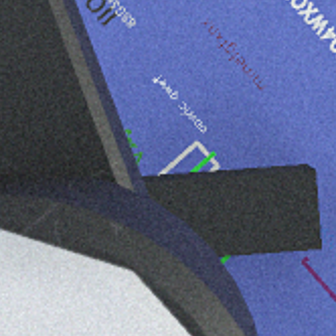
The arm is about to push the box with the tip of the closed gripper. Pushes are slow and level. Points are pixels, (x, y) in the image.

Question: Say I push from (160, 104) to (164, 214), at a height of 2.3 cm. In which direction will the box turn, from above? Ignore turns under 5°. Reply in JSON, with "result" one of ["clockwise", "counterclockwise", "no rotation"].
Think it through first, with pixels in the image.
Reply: In the image, it goes mostly down.
The center of mass is at (220, 211).
The push's line passes left of the center of mass.
Pushing down, left of the center of mass, turns it counterclockwise.
Answer: {"result": "counterclockwise"}
